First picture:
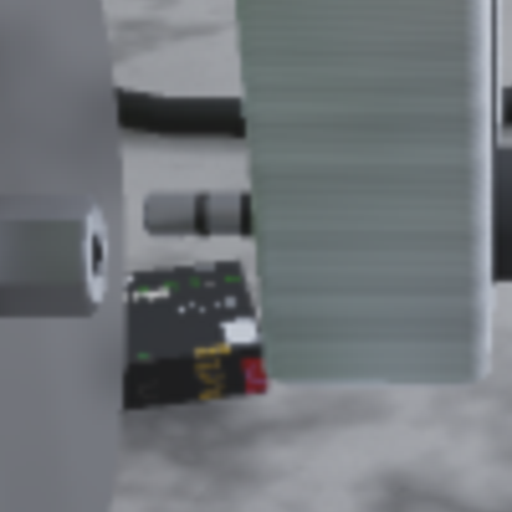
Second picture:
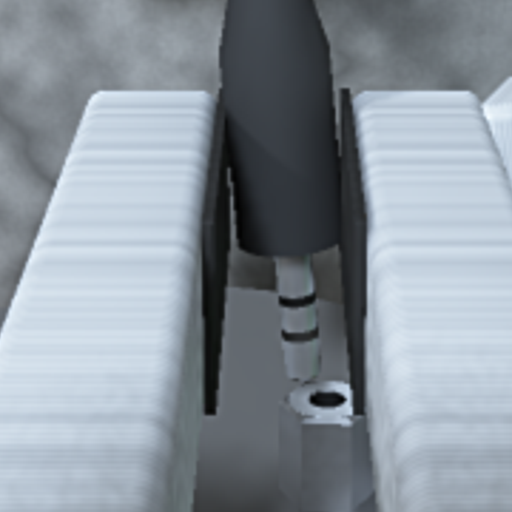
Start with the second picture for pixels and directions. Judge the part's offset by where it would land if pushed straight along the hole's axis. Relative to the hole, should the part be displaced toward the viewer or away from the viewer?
Away from the viewer
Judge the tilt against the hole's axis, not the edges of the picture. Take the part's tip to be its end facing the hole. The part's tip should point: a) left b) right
a
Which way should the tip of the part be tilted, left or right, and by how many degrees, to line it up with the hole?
Left, 5 degrees
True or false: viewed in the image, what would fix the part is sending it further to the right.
True
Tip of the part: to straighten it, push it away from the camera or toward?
Away
